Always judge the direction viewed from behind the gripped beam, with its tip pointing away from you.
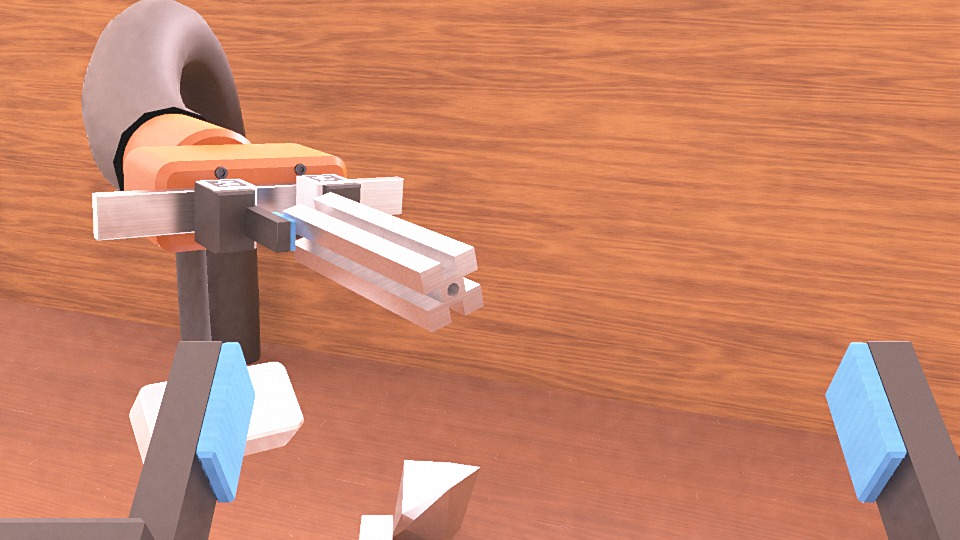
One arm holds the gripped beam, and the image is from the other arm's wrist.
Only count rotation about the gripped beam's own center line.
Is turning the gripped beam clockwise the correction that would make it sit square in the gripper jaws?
no
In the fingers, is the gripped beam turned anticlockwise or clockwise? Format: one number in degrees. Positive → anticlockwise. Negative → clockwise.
-17
